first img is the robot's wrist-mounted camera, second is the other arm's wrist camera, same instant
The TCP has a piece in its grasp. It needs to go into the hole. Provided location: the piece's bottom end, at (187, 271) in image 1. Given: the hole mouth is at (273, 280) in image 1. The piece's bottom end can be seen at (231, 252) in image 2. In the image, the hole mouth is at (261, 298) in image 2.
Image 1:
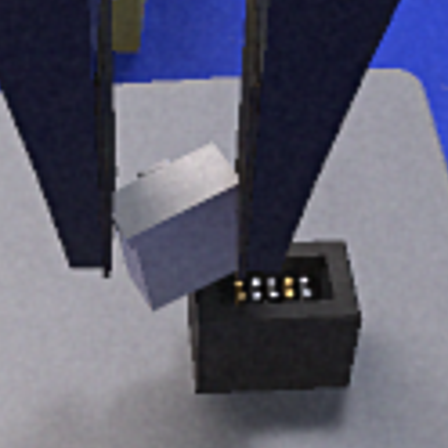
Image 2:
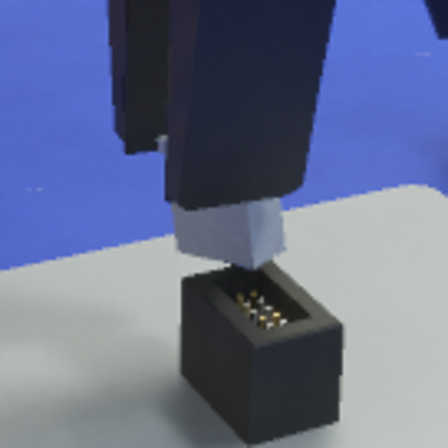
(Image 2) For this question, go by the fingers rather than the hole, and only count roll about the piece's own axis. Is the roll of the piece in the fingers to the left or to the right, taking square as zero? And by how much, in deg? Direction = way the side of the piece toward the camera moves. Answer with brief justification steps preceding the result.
Across its lower end, its midline runs from (193, 244) to (270, 261)
Square in the fingers, that would run from (213, 237) to (250, 269)
So it's rolled about 28° to the right
So: 28 degrees right
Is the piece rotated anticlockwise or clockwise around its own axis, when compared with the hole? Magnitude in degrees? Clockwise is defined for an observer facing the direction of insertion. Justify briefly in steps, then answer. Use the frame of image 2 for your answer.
Across its lower end, its midline runs from (193, 244) to (270, 261)
Matched to the hole, that would run from (209, 238) to (254, 267)
So it's rolled about 23° anticlockwise
So: 23 degrees anticlockwise
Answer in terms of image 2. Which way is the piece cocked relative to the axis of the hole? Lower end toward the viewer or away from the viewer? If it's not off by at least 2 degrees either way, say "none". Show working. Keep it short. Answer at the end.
Lower end at (231, 252)
10 mm back along its center line: (222, 180)
If it were straight, that would be at (234, 183)
The difference has a component of 3.0 px away from the viewer
At about 3.41 px/mm, that's 3.0 / 3.41 = 0.9 mm
Its tail end leans asin(0.9 / 10) = 5° that way, so its lower end points toward the viewer
So: toward
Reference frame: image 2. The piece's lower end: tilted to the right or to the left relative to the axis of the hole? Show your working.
Lower end at (231, 252)
10 mm back along its center line: (222, 180)
If it were straight, that would be at (234, 183)
The difference has a component of 11.4 px to the left
At about 7.85 px/mm, that's 11.4 / 7.85 = 1.5 mm
Its tail end leans asin(1.5 / 10) = 9° that way, so its lower end points to the right
So: right
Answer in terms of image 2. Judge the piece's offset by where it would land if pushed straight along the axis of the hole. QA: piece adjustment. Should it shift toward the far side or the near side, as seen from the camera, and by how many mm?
Near side, 9.6 mm
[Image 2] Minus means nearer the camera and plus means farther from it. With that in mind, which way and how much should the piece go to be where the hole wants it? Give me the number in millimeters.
-9.6 mm
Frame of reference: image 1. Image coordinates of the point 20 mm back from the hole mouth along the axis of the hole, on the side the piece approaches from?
(286, 162)
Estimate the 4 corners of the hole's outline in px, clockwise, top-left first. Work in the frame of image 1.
(214, 260), (326, 255), (335, 300), (219, 305)
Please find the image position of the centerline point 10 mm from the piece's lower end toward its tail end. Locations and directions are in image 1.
(177, 221)
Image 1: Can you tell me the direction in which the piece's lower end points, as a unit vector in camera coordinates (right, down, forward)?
[0.23, 0.56, 0.79]
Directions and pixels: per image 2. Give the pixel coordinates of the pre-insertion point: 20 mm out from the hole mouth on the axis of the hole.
(268, 153)
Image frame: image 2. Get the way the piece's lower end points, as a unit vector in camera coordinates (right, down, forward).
[0.09, 0.95, 0.30]
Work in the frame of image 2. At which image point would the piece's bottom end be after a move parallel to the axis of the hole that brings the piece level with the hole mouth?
(231, 261)
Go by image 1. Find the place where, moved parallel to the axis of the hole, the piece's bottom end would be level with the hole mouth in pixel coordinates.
(187, 277)
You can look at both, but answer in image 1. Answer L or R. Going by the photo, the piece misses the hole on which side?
L
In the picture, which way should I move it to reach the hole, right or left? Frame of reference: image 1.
right
